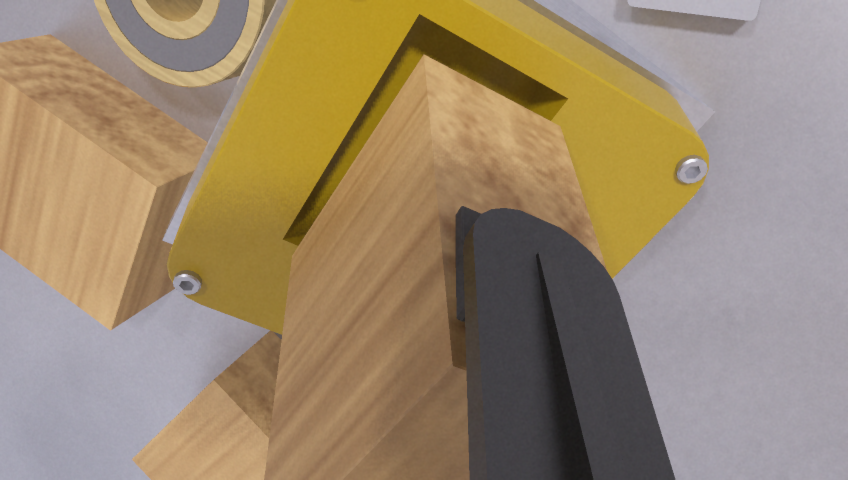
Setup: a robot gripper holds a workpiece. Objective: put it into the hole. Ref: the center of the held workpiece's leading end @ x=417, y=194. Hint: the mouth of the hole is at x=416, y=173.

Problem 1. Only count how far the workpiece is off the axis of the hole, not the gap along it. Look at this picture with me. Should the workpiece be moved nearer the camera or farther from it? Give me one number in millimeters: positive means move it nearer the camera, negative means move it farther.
+3.2 mm

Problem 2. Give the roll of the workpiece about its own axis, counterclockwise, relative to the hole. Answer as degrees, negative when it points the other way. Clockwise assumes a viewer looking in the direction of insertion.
0

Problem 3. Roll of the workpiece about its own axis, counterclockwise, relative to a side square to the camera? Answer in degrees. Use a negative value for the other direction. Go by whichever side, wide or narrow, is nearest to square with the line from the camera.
-34

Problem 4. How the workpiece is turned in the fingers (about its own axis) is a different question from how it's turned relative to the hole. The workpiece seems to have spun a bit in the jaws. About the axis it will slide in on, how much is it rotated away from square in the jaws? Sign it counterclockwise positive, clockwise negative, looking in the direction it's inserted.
-5°

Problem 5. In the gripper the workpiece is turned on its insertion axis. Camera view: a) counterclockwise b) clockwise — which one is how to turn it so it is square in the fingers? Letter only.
a

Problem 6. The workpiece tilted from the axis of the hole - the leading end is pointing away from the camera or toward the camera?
Toward

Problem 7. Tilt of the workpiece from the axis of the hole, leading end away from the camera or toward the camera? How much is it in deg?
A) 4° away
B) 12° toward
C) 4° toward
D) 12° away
C

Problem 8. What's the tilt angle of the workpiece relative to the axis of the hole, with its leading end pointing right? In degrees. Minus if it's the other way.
-1

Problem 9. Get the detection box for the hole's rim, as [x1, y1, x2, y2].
[282, 13, 568, 294]

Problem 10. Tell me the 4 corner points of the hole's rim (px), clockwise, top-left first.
x=419, y=13, x=568, y=98, x=414, y=294, x=282, y=239

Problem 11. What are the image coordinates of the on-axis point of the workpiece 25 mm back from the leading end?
x=423, y=296

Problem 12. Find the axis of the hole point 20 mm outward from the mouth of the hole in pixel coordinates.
x=419, y=243

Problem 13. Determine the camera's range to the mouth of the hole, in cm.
13.3 cm

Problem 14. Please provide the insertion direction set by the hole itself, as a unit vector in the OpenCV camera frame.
[-0.03, -0.62, 0.78]

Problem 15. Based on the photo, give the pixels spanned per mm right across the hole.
5.6

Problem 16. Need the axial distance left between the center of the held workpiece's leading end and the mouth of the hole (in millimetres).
2.0

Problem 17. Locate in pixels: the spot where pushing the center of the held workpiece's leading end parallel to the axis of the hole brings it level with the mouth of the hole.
x=417, y=188
